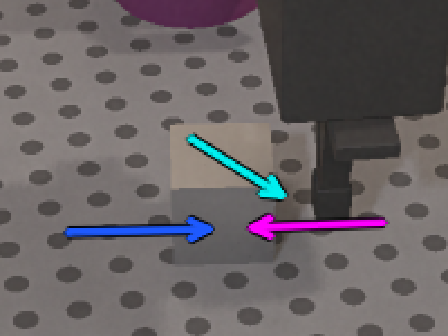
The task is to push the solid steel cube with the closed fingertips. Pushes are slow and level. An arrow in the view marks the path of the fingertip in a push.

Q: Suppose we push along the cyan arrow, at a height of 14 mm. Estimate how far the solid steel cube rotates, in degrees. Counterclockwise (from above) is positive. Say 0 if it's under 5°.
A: -38
